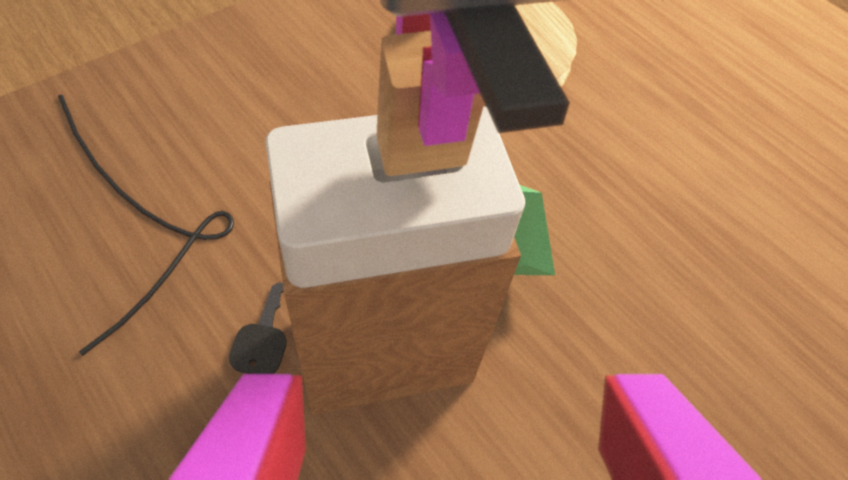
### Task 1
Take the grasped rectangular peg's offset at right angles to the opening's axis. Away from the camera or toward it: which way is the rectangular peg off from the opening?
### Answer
toward
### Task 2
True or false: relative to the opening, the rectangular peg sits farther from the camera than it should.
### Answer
False
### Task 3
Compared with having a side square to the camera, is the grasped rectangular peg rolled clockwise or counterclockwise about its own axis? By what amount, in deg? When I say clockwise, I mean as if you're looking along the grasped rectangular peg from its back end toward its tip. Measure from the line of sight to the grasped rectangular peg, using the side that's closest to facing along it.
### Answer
Counterclockwise, 21 deg
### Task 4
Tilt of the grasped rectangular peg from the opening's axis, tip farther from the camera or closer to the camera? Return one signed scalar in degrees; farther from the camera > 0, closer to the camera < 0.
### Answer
7
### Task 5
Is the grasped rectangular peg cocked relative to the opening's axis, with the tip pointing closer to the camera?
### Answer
No
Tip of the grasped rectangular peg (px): (421, 147)
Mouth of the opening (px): (413, 152)
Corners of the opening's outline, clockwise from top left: (363, 135), (448, 124), (464, 170), (375, 182)
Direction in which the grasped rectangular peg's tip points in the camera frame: [-0.09, 0.44, 0.89]
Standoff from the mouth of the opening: 9 mm
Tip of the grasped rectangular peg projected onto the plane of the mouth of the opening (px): (420, 165)
